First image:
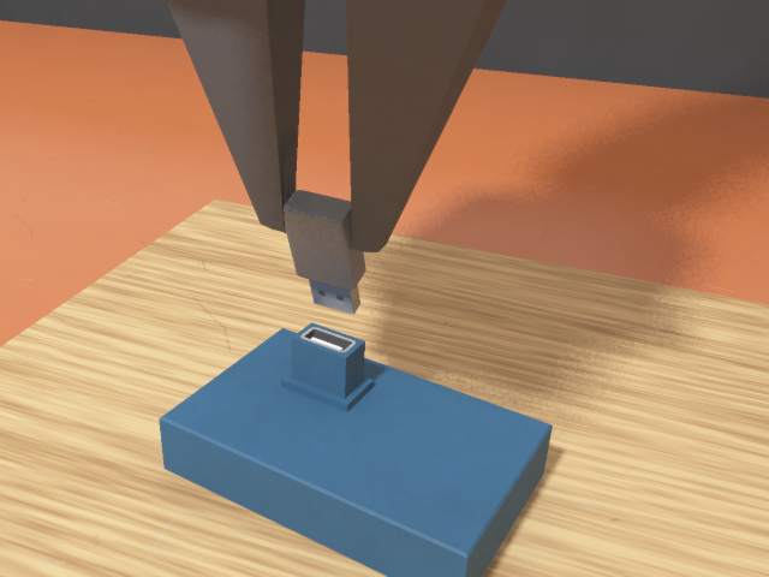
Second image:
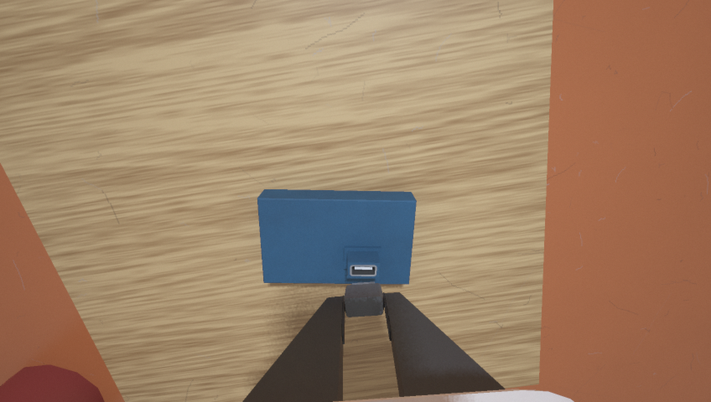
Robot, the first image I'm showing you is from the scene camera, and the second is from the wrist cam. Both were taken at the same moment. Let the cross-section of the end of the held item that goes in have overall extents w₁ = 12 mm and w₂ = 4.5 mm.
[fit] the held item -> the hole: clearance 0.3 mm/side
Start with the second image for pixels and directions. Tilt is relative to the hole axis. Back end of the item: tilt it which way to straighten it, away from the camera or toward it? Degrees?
Away from the camera, 20°

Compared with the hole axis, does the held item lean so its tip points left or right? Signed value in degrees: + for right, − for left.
1

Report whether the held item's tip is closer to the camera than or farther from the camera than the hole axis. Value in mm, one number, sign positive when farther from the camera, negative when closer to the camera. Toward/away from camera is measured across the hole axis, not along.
4.0

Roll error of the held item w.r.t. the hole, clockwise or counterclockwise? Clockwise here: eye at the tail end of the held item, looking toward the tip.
Counterclockwise

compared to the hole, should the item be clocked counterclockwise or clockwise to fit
clockwise
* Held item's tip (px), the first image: (337, 303)
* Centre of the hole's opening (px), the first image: (328, 339)
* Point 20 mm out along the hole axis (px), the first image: (329, 273)
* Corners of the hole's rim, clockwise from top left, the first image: (303, 336), (314, 328), (353, 342), (343, 351)
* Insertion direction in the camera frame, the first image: [-0.05, 0.88, 0.48]
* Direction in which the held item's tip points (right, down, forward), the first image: [0.09, 0.67, 0.74]
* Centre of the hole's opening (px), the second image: (363, 270)
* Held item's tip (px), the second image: (363, 286)
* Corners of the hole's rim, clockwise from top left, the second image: (351, 266), (375, 266), (374, 274), (351, 274)
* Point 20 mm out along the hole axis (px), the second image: (365, 292)
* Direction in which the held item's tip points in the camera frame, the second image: [0.02, 0.02, 1.00]
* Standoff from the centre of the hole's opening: 9.2 mm
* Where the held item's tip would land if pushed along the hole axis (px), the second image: (362, 277)
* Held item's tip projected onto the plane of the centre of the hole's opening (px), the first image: (336, 333)
